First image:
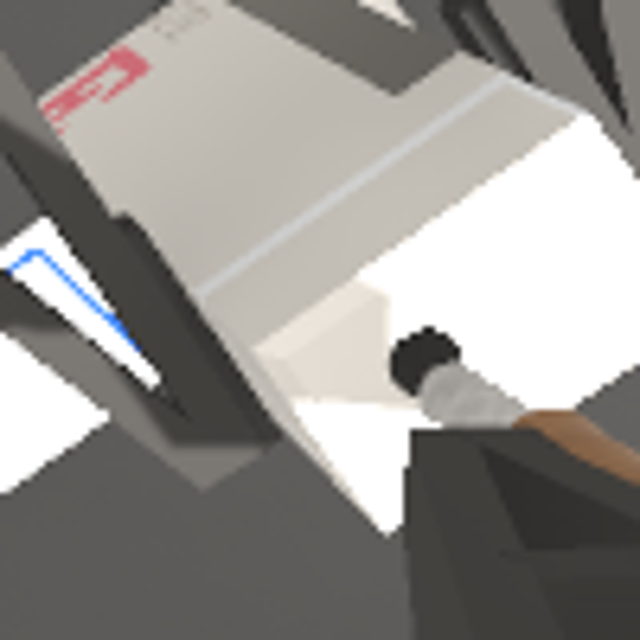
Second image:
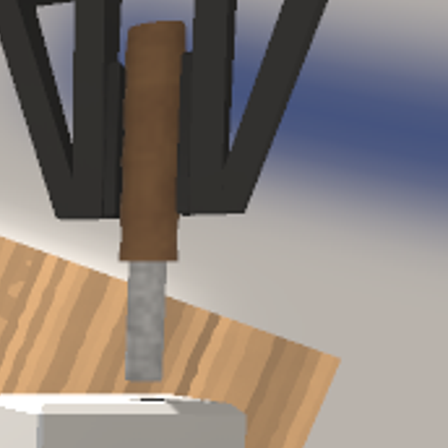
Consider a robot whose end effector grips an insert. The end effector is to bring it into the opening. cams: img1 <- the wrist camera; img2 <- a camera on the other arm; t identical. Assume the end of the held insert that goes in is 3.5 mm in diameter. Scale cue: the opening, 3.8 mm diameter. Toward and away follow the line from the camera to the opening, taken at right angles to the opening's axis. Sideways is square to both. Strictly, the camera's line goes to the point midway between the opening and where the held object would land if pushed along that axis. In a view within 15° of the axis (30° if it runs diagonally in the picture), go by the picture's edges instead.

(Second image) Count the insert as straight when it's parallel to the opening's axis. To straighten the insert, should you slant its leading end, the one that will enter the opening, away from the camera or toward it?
toward

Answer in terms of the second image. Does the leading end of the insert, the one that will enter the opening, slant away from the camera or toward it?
away

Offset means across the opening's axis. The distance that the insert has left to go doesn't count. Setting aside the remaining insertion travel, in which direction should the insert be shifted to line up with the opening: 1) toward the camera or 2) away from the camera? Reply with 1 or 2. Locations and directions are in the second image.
1

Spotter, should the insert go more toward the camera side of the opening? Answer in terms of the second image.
Yes
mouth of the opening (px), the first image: (425, 362)
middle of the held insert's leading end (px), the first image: (451, 394)
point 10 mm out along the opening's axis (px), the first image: (500, 423)
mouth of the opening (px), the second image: (148, 399)
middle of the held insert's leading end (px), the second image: (143, 380)
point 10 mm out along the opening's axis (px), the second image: (152, 302)
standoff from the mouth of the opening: 2 mm
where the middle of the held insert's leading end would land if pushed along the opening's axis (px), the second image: (142, 398)
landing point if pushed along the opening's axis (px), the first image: (438, 383)
